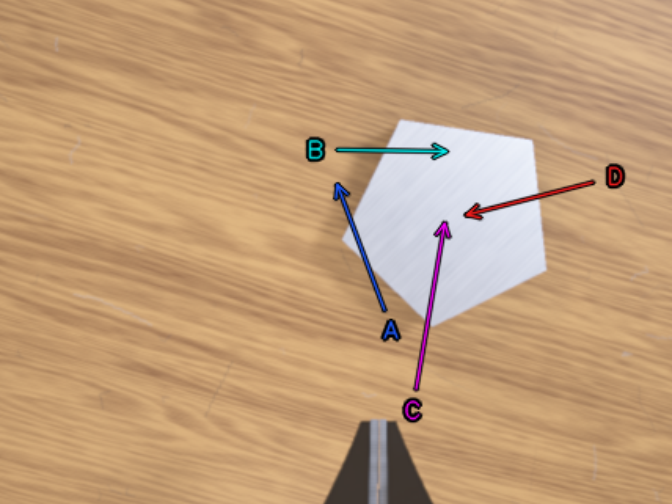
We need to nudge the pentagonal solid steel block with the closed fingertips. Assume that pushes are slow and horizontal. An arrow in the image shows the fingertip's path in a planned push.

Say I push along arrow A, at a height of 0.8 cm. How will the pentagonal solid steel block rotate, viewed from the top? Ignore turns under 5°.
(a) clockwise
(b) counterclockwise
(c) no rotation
a
